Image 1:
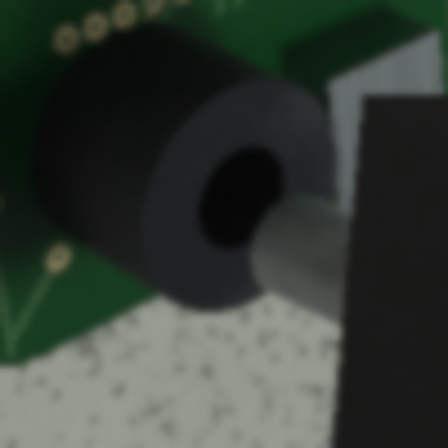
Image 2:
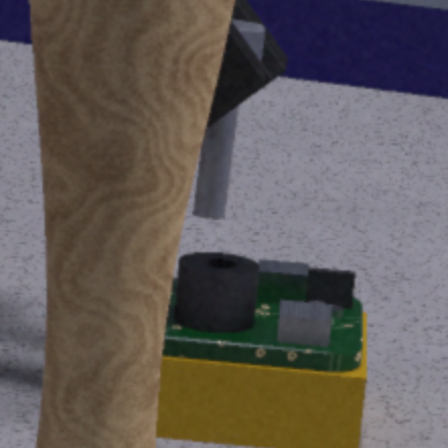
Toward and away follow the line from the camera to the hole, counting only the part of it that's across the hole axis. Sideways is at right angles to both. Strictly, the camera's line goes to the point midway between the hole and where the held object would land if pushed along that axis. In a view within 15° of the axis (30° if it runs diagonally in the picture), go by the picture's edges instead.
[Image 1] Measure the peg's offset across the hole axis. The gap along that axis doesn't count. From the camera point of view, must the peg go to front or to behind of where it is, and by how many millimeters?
To behind, 3 mm
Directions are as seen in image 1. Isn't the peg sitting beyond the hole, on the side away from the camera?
No
